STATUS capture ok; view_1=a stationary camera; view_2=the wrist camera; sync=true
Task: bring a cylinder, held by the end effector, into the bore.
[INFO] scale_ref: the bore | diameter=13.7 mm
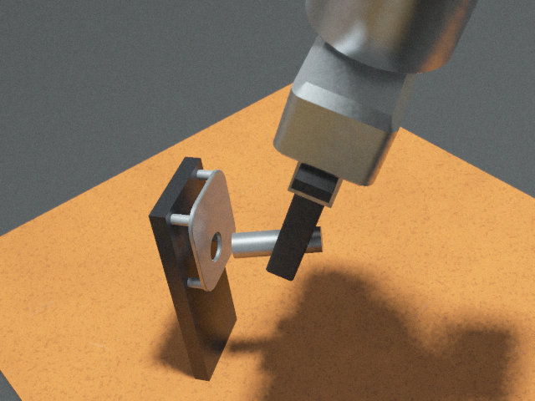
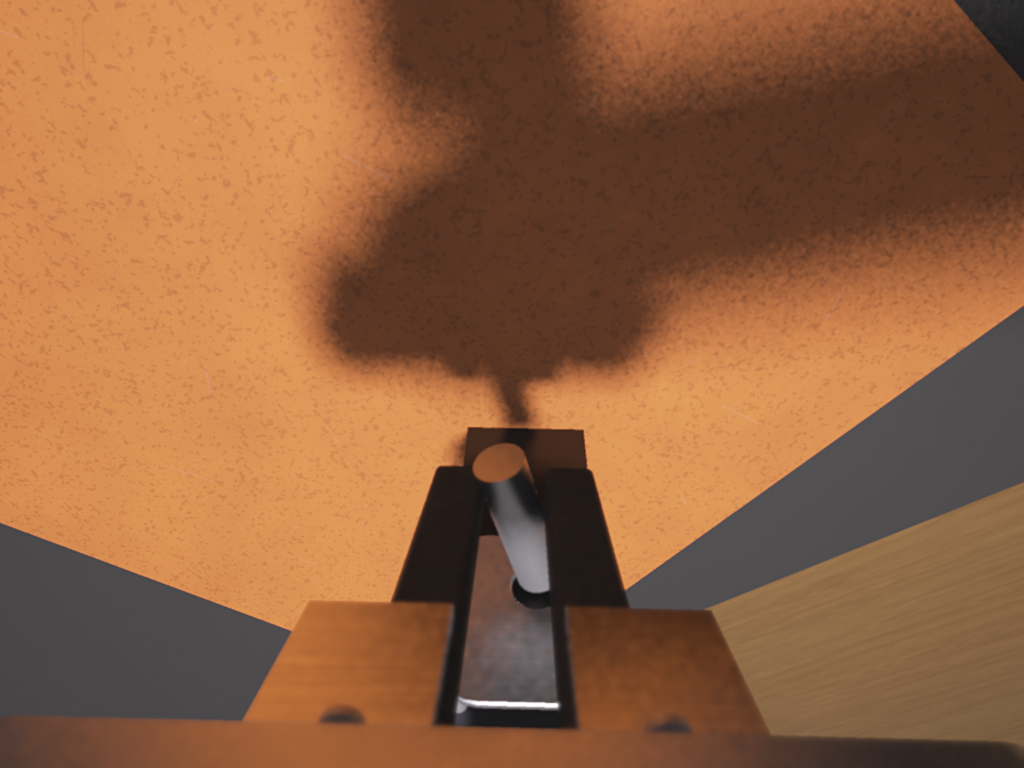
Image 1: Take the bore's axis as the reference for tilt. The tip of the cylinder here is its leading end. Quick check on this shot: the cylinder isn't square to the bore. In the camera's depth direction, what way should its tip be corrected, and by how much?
Away from the camera, 11°

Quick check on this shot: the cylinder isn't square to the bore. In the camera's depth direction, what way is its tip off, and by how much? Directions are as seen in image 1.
Toward the camera, 11°
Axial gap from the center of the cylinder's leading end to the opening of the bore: 0.97 cm
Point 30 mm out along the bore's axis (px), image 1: (275, 253)
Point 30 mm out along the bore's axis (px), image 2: (539, 513)
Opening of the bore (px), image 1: (216, 246)
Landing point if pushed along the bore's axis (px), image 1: (214, 243)
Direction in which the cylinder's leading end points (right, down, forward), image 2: [0.25, 0.77, 0.59]
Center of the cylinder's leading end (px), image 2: (539, 572)
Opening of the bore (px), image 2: (536, 585)

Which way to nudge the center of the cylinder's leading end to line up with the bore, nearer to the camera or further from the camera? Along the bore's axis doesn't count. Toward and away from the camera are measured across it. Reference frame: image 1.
Further
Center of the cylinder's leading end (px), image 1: (233, 245)
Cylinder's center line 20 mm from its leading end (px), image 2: (521, 524)
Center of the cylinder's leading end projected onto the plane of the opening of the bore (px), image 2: (538, 594)

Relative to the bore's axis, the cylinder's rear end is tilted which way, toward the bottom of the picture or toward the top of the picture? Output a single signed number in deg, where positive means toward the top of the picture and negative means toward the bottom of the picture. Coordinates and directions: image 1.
11

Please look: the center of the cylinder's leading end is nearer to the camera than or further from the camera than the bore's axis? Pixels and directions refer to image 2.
Nearer
